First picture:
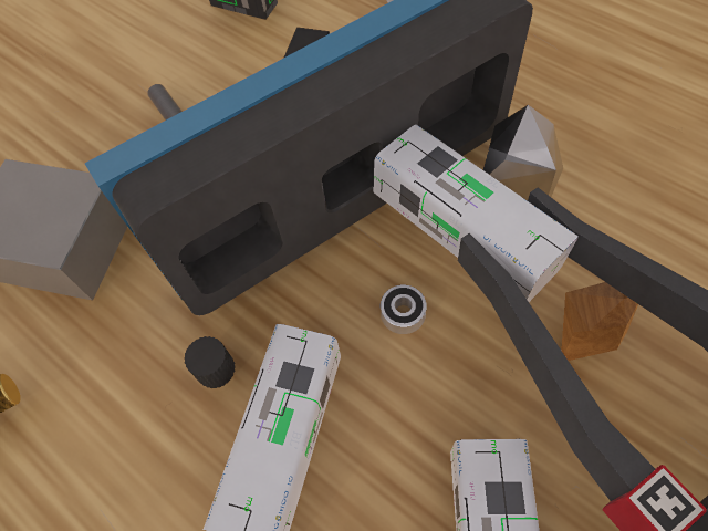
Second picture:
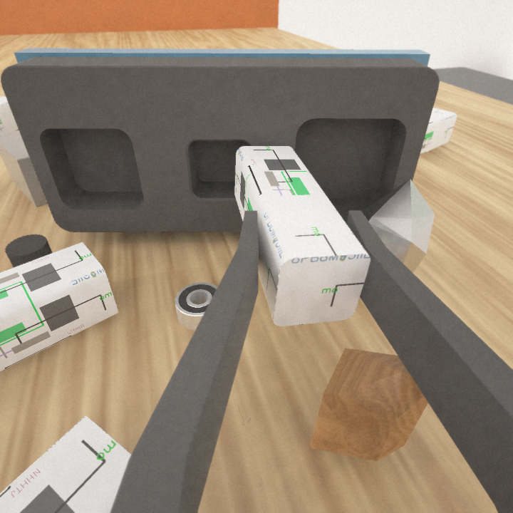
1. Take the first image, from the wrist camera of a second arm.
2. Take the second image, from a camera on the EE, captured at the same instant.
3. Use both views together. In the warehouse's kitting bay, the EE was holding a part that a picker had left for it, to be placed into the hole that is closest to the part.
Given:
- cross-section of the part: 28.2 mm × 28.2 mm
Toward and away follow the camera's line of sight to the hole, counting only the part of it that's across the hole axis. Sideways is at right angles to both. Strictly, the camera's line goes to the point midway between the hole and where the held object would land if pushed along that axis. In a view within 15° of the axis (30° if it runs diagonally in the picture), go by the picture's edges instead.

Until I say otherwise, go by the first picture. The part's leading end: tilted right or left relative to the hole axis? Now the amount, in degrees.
Left, 9°
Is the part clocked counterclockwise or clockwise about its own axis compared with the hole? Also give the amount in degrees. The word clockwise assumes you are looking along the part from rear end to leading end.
Clockwise, 4°
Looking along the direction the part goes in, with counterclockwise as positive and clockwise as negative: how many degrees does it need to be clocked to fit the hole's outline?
4°
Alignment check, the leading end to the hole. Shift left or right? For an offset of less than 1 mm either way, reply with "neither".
Left
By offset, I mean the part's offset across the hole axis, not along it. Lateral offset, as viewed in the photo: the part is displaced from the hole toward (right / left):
Right
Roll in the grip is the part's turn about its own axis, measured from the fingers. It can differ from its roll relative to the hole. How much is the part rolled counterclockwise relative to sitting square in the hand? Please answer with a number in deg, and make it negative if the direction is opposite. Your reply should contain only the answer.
-3
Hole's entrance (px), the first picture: (353, 178)
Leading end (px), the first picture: (395, 159)
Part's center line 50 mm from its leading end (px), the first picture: (481, 222)
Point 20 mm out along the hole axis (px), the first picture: (379, 208)
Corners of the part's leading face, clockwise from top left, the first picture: (374, 155), (418, 121), (413, 163), (373, 196)
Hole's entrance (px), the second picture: (220, 171)
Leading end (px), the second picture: (263, 173)
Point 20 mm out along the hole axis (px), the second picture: (217, 190)
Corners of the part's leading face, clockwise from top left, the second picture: (236, 146), (294, 145), (287, 198), (234, 200)
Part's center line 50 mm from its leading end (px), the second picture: (290, 229)
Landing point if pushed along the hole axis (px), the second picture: (263, 171)
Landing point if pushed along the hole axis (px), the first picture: (391, 155)
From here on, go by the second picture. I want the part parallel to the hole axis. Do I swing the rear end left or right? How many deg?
Left, 10°
